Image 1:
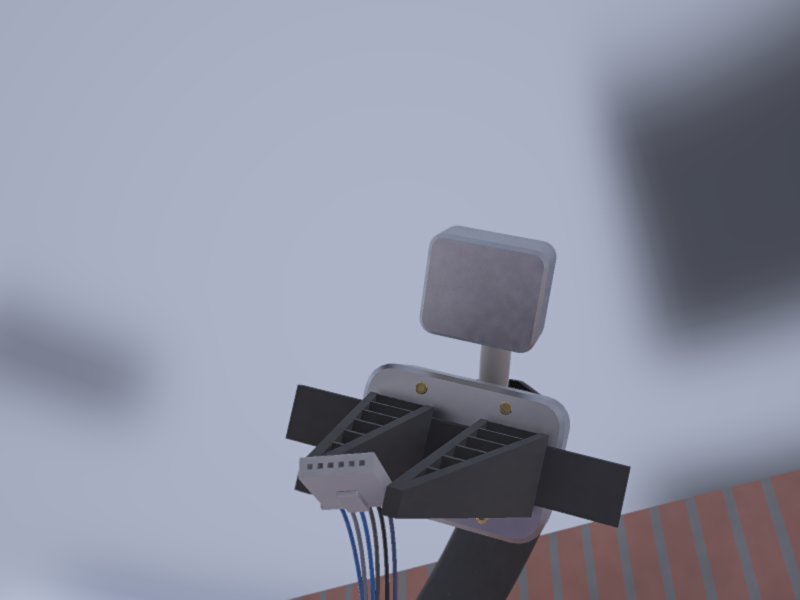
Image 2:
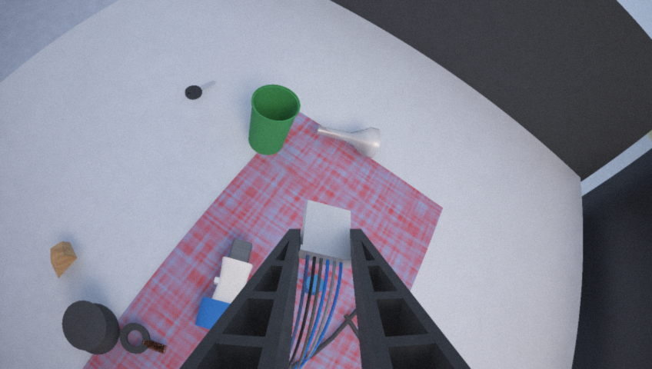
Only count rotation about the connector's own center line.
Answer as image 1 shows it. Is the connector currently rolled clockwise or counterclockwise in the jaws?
Counterclockwise
